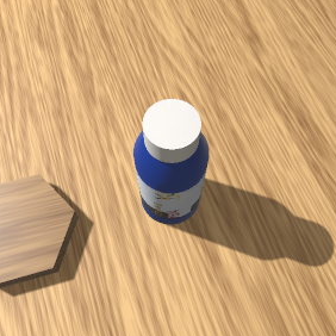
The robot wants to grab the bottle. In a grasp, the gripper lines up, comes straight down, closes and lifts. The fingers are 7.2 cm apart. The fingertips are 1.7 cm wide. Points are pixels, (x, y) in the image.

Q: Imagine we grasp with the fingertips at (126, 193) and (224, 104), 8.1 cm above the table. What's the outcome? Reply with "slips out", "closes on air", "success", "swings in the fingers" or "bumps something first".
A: success
